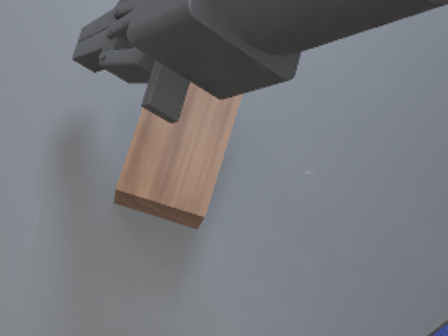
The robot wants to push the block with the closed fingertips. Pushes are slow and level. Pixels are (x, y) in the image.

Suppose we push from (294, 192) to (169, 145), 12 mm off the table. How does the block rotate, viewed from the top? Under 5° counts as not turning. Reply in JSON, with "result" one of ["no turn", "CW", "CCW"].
{"result": "no turn"}

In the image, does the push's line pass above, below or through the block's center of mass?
Through it

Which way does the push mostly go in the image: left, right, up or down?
left
